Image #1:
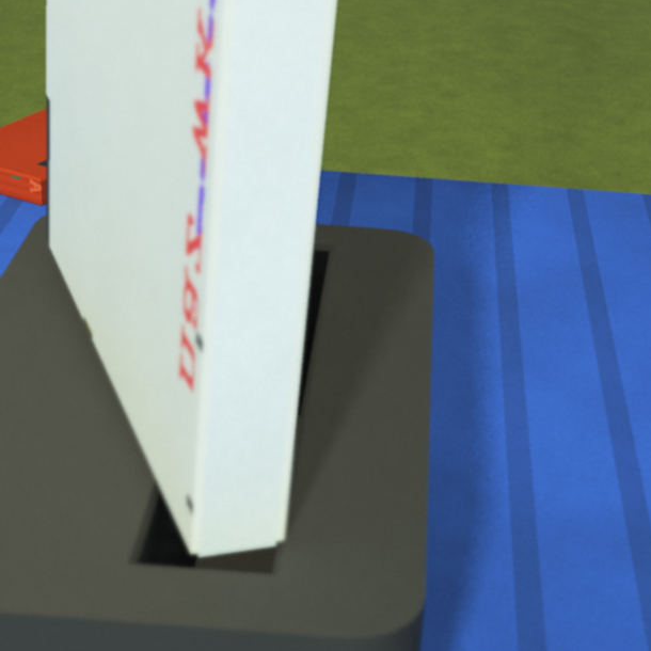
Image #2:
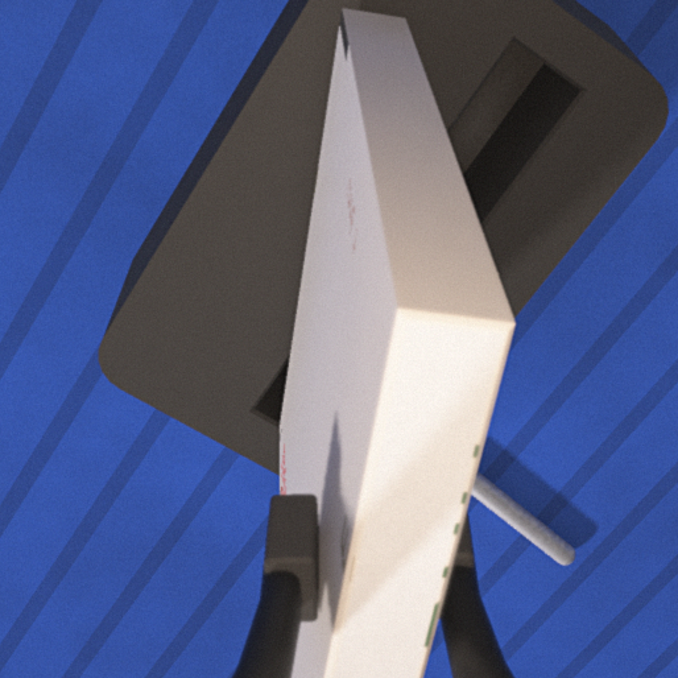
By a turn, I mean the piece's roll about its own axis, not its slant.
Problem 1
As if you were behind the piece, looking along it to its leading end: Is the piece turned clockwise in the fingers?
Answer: Yes
